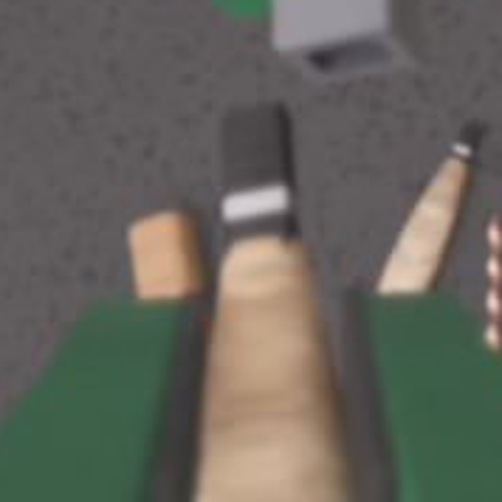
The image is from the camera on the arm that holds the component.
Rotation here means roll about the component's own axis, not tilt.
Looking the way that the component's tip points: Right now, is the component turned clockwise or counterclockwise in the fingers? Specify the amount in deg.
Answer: Counterclockwise, 20 degrees

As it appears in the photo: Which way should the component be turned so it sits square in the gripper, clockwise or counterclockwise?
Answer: Clockwise

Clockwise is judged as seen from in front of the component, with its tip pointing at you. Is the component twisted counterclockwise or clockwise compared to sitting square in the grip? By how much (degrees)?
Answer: Clockwise, 20 degrees

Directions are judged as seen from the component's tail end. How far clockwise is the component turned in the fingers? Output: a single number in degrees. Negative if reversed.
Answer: -20
